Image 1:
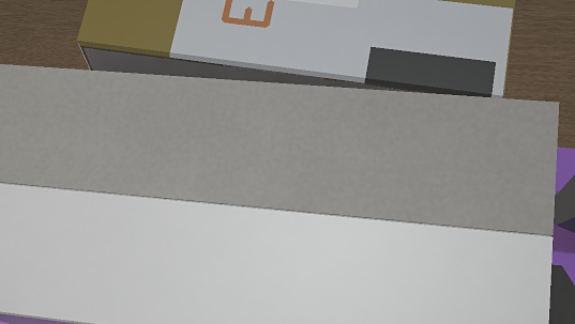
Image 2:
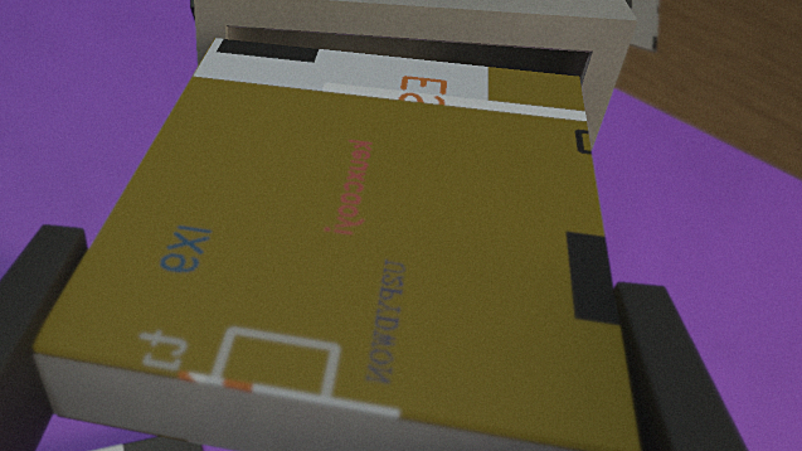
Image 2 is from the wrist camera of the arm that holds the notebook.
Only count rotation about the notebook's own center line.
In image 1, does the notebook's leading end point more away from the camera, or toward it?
Toward
